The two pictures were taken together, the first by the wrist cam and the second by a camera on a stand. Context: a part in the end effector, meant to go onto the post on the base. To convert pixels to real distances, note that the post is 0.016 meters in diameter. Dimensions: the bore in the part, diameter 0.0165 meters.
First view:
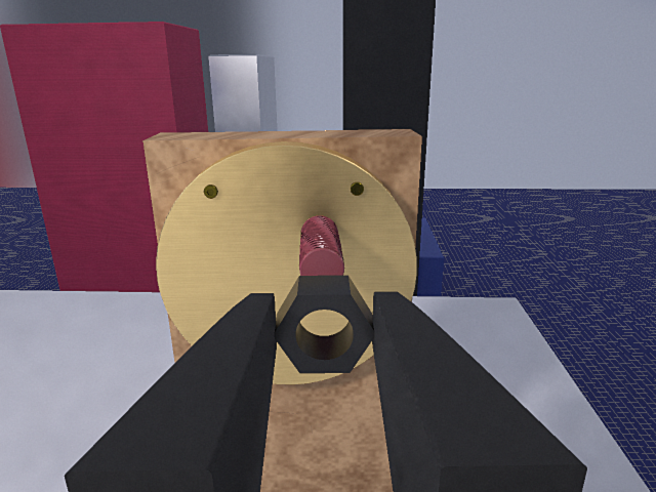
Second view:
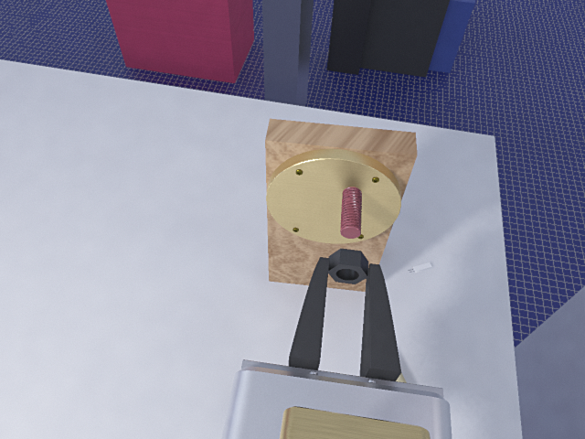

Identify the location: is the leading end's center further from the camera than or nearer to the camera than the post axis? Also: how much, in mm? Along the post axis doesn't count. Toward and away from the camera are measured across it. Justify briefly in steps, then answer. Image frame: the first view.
The first view: leading end at (324, 312), post at (322, 270)
The second view: leading end at (348, 258), post at (350, 233)
Let g be the gap along the axis, d the offset away from the first view's camera, and s the offset to the right in the first view
s ≈ -0.3 mm
In the first view it looks 13.3 mm out along the axis: 0.39 g + 0.92 d = 13.3
In the second view it looks 18.7 mm out along the axis: 0.82 g + 0.58 d + 0.03 s = 18.7
Solving: g = 18.0 mm, d = 6.8 mm
Final answer: 6.8 mm further

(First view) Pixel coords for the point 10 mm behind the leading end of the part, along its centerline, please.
(324, 329)

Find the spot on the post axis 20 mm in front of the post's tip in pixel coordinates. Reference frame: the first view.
(324, 295)

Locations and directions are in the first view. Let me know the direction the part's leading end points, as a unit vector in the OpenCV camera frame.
[-0.01, -0.36, 0.93]

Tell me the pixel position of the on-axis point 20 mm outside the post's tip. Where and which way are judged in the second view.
(349, 255)

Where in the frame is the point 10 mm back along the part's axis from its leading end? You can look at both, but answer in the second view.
(347, 270)

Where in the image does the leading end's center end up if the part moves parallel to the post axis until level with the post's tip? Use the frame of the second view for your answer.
(349, 238)

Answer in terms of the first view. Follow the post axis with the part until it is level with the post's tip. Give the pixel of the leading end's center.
(322, 287)
